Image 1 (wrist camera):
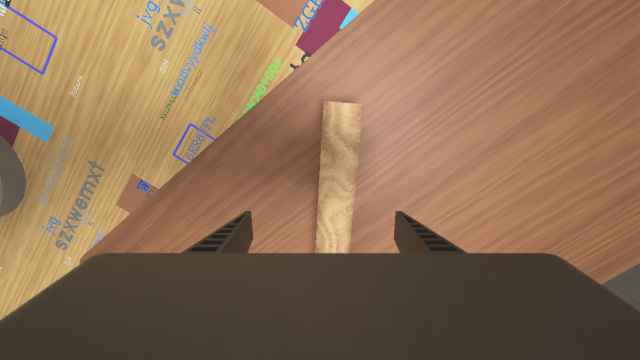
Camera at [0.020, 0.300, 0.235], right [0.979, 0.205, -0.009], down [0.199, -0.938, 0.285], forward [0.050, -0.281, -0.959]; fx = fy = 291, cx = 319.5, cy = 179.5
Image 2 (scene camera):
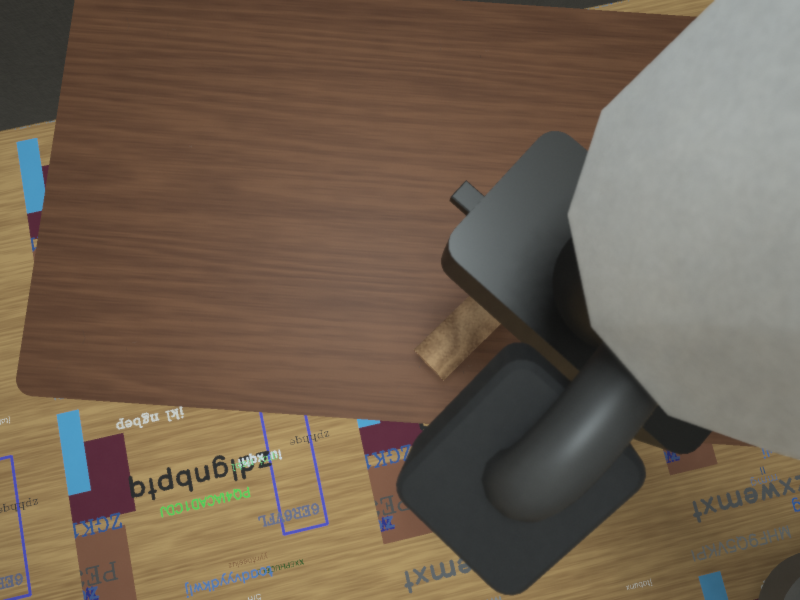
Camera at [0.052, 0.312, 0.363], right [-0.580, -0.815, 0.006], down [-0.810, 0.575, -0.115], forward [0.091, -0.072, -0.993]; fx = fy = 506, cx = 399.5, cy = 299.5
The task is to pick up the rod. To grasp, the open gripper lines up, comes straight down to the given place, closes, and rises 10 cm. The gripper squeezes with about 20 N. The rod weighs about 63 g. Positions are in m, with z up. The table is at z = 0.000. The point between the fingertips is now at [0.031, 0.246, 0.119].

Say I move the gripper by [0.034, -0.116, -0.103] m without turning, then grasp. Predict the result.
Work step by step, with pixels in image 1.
Open fingertips: [298, 298] and [368, 298]
Their height above the table: 0.016 m
Way in: clear.
Between the pads: nothing. They close 0.003 m to the side of it.
Answer: The fingers miss it, and close on air.

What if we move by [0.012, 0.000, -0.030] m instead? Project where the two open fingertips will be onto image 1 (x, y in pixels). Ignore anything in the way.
[287, 205] and [403, 204]

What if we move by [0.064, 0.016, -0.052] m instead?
[381, 184] and [484, 184]
